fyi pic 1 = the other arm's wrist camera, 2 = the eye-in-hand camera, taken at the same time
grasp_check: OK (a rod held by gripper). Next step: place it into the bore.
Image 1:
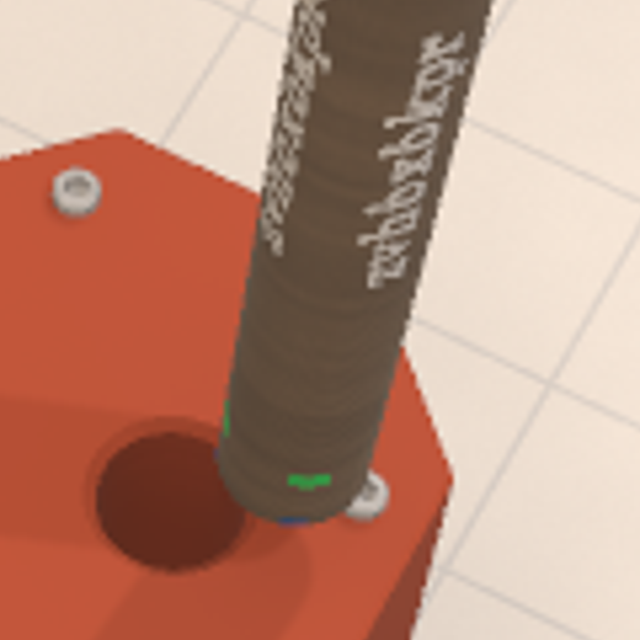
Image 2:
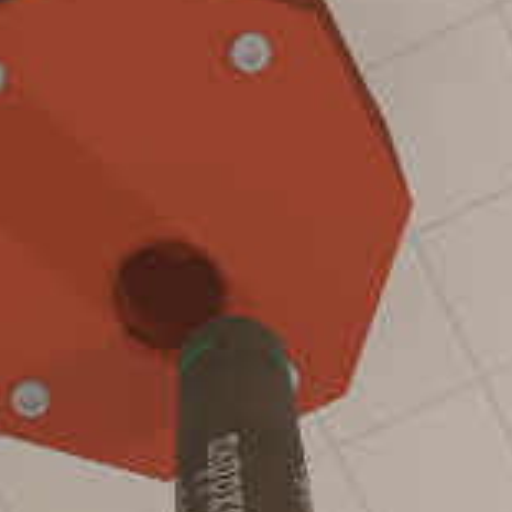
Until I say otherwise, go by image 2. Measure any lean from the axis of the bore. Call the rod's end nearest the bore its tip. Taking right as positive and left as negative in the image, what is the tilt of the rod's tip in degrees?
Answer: -2°
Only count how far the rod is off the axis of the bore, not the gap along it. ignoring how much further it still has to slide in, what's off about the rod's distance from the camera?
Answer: it's too far
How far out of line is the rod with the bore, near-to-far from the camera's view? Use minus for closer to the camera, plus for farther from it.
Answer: +5 mm
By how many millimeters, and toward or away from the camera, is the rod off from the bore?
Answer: 5 mm away from the camera.
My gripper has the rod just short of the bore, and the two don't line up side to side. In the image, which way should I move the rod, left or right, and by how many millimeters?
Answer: Left, 9 mm
